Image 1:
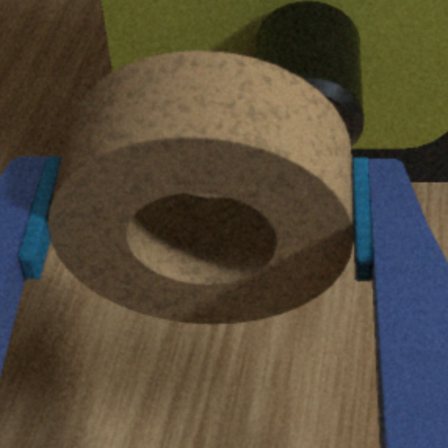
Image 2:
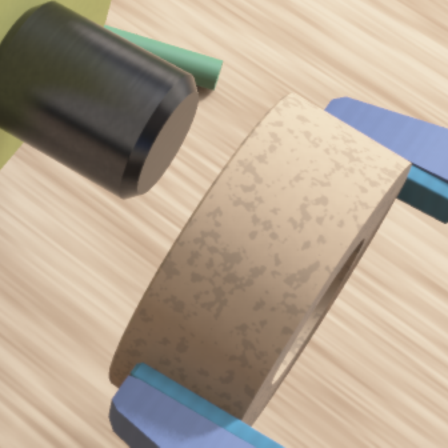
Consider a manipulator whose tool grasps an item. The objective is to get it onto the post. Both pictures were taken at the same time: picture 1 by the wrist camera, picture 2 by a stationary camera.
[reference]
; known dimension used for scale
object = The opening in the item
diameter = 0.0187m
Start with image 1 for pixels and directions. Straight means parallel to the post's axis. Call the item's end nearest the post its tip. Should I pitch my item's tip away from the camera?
Yes.

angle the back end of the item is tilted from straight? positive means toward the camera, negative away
-5°

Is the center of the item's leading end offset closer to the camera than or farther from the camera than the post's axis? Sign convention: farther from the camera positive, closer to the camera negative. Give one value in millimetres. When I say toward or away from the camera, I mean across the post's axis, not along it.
-4.4

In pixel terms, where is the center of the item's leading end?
[210, 153]

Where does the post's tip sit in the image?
[306, 129]

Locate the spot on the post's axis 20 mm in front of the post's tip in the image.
[305, 231]

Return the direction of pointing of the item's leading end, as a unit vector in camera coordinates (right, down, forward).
[0.00, -0.71, 0.70]

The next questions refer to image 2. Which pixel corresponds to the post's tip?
[168, 143]

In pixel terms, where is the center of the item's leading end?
[201, 237]

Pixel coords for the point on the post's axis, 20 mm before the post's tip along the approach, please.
[321, 229]

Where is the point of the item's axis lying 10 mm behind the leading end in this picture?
[281, 288]

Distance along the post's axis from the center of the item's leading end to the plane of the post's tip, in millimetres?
10.8 mm

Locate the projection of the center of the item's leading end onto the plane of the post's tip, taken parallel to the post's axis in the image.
[117, 188]

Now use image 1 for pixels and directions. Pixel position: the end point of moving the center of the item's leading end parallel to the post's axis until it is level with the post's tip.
[216, 100]

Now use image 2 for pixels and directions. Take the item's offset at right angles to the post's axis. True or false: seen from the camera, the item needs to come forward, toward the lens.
False

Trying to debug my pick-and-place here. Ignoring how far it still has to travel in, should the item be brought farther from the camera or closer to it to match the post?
Farther

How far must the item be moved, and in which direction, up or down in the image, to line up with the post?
7.4 mm up

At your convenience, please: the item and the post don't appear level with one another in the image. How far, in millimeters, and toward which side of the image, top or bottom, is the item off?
Toward the bottom, 7.4 mm

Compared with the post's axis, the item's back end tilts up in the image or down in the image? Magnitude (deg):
down, 3°
